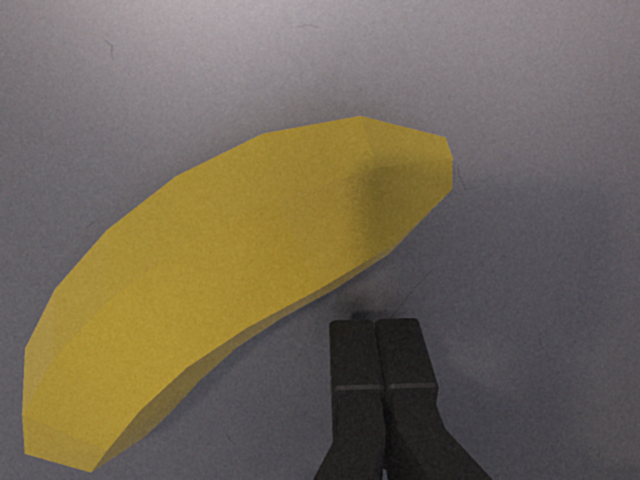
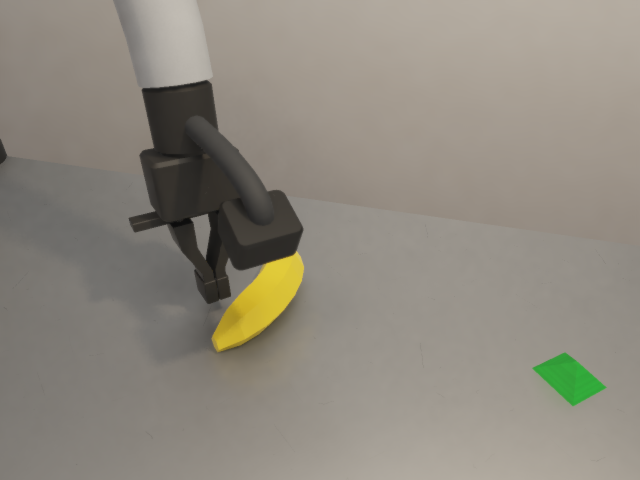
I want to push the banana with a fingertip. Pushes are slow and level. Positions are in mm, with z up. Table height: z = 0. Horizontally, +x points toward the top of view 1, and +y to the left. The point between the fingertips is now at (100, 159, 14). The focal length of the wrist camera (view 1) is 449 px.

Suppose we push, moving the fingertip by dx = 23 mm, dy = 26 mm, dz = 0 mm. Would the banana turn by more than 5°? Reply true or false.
true

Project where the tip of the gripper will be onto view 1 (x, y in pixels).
(244, 263)

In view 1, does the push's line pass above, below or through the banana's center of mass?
Above it
